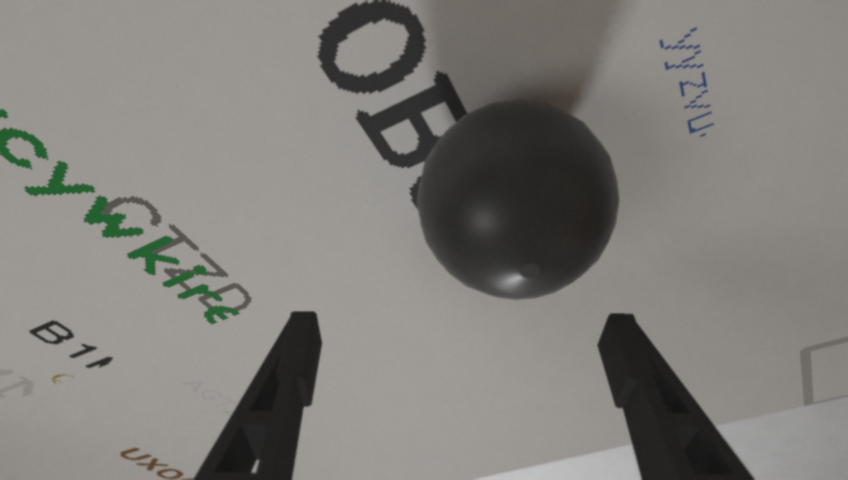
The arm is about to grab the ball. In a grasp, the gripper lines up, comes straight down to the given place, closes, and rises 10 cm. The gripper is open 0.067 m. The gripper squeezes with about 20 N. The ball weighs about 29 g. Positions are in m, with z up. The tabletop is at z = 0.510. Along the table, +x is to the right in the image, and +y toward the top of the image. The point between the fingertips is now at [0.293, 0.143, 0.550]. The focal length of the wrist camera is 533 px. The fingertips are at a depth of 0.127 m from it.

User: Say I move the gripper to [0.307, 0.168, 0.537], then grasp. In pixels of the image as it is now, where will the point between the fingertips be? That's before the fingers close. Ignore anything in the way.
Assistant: [524, 211]

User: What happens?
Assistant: It's held firmly, and lifts cleanly.

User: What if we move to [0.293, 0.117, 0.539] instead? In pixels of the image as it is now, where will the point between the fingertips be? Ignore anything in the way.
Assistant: [454, 352]

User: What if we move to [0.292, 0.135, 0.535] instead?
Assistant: [451, 301]

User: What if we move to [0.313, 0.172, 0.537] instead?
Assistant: [554, 194]

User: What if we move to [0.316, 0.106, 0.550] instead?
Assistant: [533, 410]

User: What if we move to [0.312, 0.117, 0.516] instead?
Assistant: [509, 294]

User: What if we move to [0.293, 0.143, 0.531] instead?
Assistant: [457, 269]

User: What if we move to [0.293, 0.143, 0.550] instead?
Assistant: [458, 328]
